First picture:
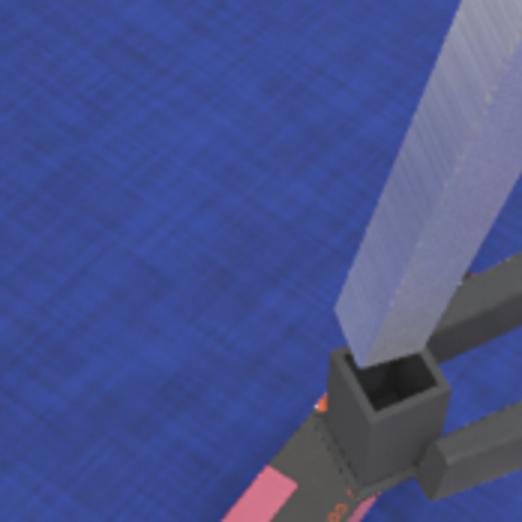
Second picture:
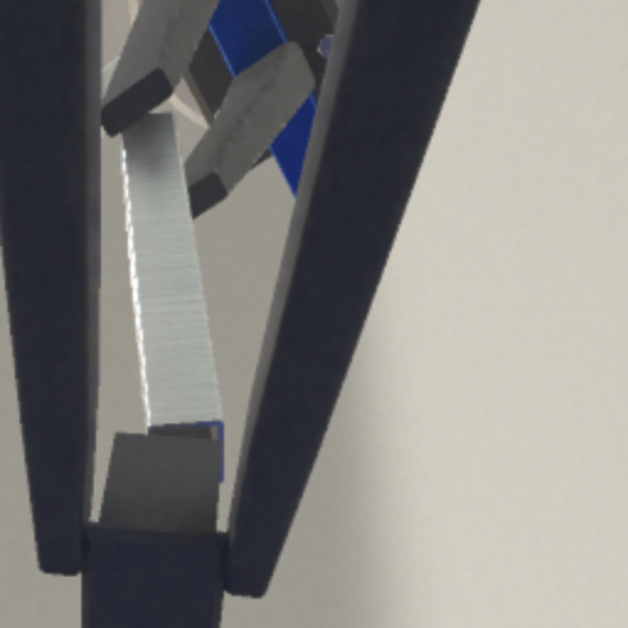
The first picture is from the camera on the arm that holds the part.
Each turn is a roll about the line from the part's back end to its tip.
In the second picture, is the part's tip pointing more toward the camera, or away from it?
Toward
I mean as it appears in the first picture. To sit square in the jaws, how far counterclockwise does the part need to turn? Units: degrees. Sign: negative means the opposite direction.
-30
